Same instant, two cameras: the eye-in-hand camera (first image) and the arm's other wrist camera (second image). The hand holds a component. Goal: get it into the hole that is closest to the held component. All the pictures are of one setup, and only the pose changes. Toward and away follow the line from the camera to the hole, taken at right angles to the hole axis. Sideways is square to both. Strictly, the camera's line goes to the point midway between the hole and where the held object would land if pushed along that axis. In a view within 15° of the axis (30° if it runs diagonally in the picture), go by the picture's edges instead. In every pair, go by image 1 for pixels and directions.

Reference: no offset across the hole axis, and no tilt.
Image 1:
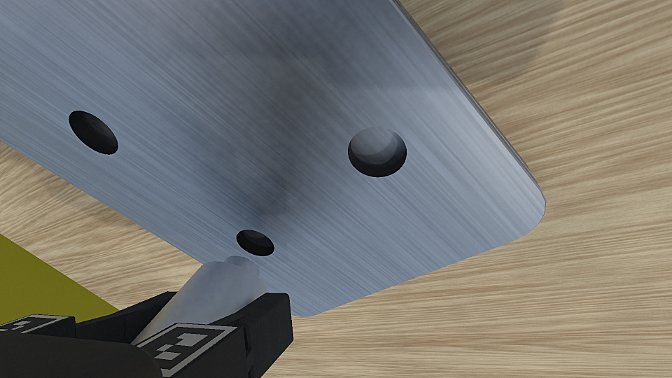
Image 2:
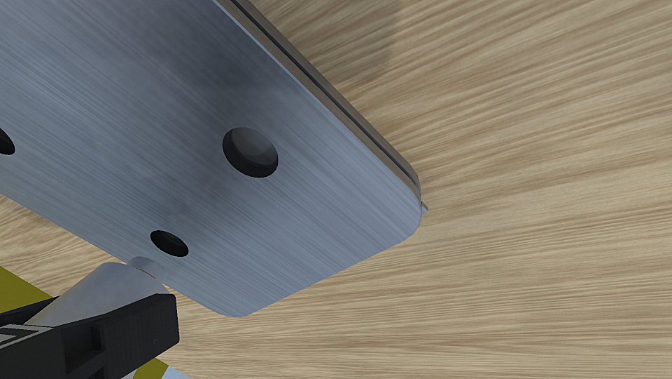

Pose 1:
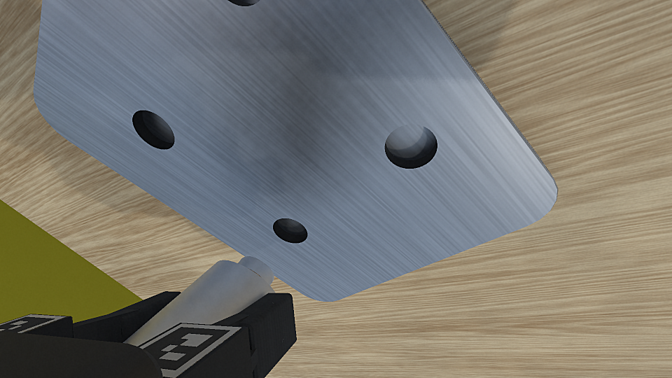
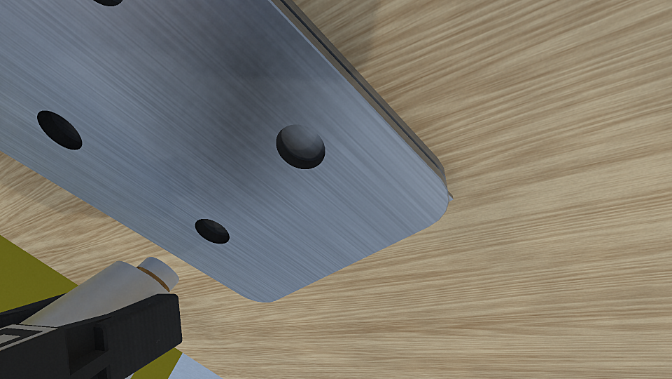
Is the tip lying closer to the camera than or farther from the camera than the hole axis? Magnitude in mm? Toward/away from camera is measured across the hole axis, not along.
closer, 4 mm
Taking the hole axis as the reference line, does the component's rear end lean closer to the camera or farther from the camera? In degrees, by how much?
farther, 6°
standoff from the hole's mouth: 25 mm

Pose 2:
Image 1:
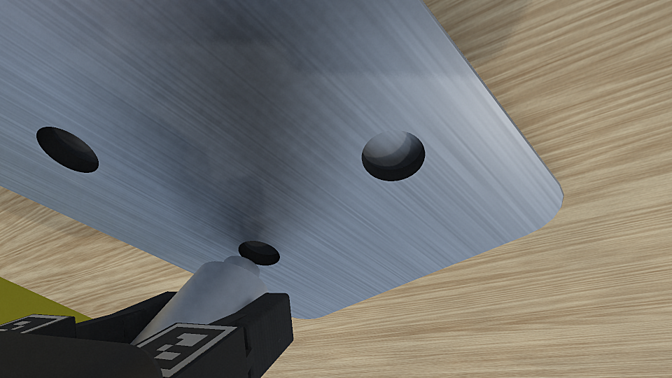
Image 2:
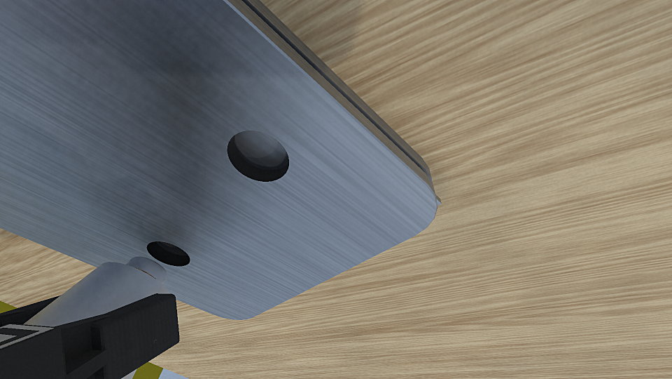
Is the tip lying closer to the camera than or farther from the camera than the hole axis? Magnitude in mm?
farther, 3 mm
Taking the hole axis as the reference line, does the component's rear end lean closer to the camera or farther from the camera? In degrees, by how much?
closer, 1°
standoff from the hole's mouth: 6 mm

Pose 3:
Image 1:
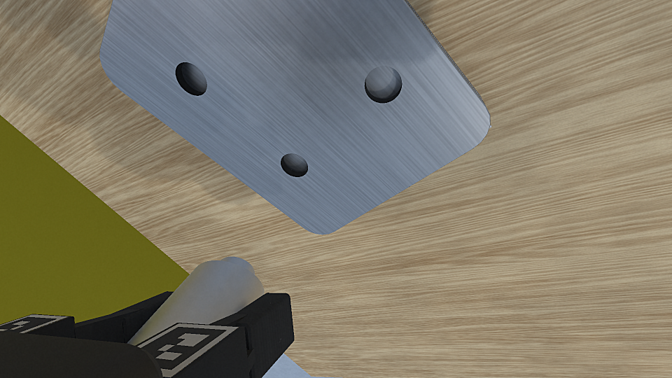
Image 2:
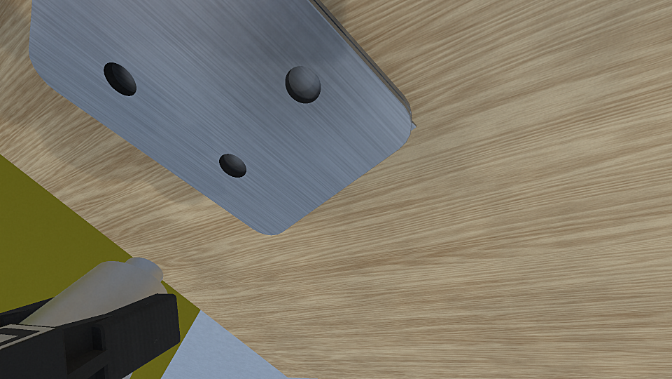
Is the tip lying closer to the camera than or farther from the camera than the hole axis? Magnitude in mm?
farther, 1 mm
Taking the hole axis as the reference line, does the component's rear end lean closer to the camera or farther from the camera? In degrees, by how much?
closer, 6°
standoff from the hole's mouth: 71 mm
